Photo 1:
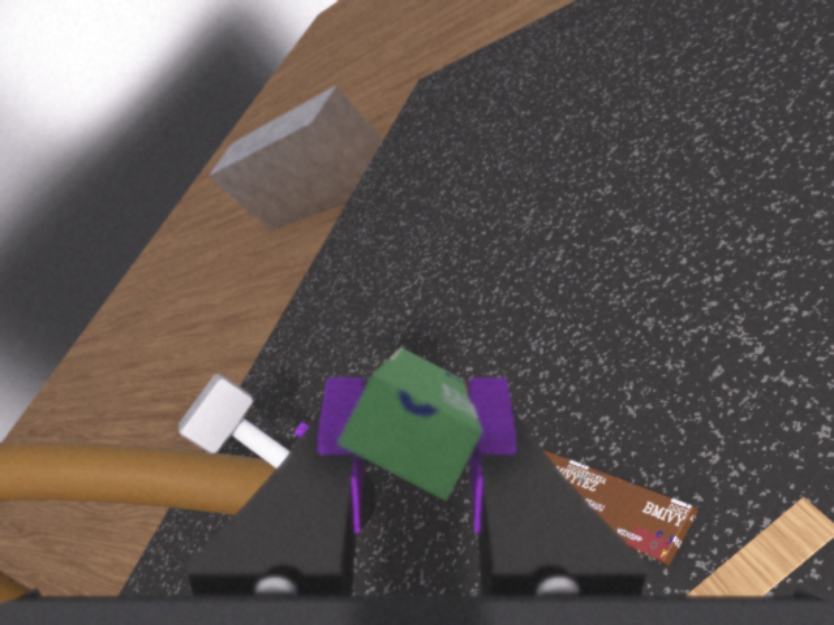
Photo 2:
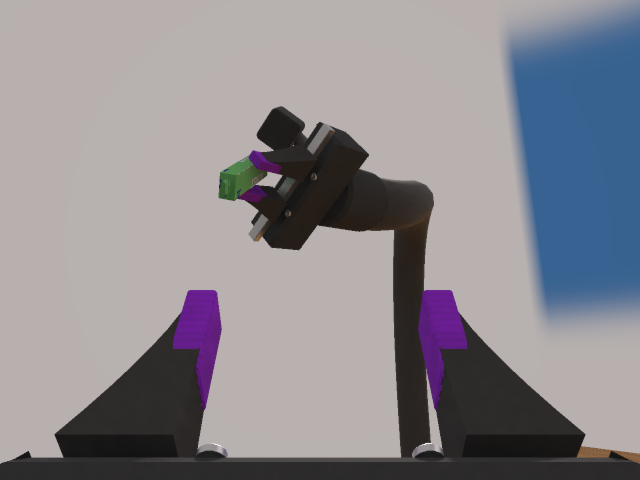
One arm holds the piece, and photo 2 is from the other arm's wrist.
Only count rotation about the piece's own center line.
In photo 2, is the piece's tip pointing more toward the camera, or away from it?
Toward

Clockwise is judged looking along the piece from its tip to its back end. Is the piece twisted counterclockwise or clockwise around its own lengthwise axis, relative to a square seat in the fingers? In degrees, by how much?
27° counterclockwise

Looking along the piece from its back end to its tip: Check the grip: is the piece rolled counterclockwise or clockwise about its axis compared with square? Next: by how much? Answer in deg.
27° clockwise
